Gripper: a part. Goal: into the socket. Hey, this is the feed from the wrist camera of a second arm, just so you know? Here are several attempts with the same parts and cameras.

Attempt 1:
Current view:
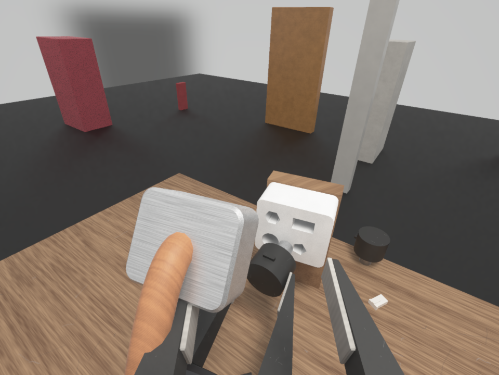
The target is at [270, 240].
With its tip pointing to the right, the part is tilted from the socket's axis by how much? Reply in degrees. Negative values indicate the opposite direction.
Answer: 8
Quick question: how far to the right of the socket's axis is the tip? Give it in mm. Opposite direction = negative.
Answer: 17.0
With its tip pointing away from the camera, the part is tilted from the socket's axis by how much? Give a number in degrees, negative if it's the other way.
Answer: -8
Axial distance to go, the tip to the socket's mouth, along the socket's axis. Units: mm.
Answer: 1.6 mm

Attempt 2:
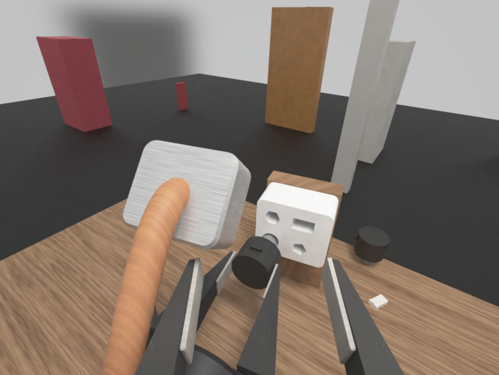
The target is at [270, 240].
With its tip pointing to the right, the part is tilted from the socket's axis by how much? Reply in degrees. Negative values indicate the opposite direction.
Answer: 3
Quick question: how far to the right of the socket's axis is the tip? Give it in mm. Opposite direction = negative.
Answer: -0.5
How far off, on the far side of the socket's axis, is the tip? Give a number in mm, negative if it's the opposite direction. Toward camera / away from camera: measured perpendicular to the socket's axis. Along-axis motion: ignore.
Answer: 0.2
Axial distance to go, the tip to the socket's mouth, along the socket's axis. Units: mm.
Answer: 0.6 mm

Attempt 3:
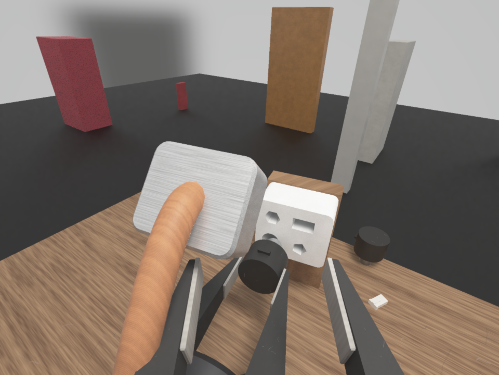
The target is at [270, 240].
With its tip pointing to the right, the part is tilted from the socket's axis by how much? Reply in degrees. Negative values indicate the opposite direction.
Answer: 1
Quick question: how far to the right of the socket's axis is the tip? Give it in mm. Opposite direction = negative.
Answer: 5.5
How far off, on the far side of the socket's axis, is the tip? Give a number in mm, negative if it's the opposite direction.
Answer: -1.9
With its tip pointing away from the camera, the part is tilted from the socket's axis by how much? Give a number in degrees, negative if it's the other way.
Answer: 2
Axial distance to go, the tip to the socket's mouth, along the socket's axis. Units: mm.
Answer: 3.9 mm

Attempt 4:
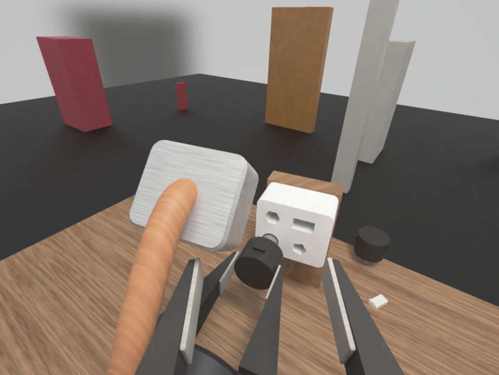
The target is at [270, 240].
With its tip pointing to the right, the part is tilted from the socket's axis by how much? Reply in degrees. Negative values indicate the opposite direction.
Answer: 0
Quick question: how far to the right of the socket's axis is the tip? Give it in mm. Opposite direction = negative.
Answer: 0.0
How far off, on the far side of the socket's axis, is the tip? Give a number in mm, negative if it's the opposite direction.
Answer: 0.0
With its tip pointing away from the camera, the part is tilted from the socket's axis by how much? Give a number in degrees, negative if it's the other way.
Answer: 0
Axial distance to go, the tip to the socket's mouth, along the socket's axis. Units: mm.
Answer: 0.1 mm

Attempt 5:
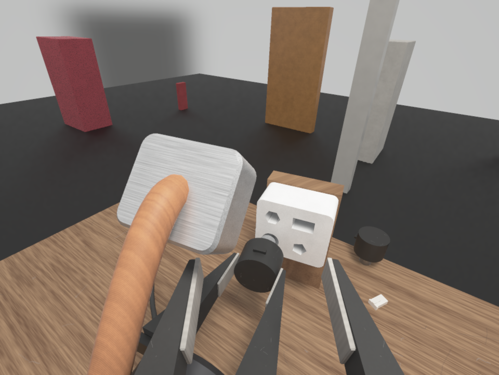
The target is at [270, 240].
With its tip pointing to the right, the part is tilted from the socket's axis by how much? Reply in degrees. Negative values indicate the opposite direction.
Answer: -5
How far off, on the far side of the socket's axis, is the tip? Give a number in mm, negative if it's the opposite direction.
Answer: -5.1
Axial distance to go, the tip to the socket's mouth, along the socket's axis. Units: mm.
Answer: 7.4 mm

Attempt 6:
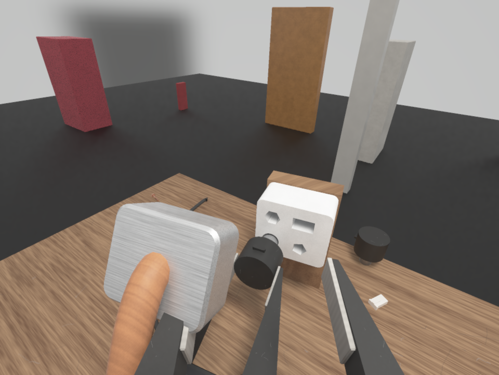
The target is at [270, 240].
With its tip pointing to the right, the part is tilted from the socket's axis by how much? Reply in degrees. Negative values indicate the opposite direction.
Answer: 0
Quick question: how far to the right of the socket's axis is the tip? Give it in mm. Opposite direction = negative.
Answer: 0.1
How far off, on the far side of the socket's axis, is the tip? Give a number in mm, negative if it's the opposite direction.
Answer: -0.1
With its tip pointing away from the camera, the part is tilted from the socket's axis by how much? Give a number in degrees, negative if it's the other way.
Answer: 0
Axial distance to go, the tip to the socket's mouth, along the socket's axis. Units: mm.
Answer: 0.4 mm

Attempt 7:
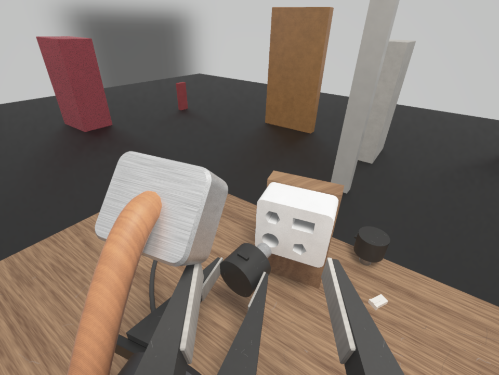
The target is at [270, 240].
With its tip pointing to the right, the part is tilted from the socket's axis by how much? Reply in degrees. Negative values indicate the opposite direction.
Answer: 15
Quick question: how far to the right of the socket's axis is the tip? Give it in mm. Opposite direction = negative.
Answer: -0.5
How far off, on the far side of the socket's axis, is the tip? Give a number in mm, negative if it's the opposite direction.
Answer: 3.3
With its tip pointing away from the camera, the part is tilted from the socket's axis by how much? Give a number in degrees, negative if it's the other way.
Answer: -7
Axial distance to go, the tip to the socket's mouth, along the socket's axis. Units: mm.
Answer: 10.8 mm

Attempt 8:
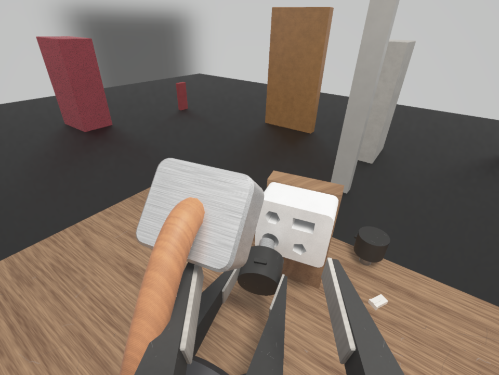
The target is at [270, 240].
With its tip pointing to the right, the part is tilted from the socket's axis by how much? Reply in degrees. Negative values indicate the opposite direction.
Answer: -12
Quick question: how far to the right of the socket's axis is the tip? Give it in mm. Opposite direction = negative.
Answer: -1.7
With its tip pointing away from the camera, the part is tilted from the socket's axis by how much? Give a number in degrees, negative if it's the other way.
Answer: -9
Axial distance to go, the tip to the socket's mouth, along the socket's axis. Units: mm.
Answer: 3.9 mm
